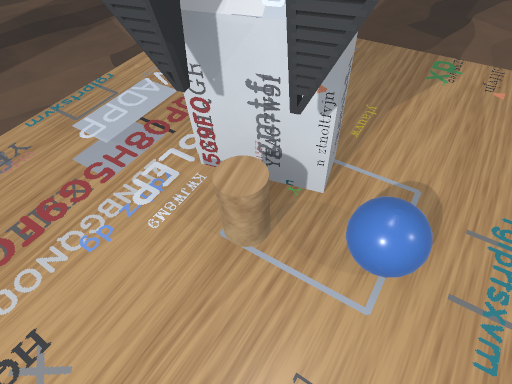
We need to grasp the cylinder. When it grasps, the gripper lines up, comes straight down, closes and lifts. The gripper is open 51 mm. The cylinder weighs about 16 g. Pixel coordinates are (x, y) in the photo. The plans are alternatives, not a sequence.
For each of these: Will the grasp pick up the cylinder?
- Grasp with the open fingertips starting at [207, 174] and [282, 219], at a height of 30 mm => Yes.
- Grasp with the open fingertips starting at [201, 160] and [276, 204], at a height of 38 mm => Yes.
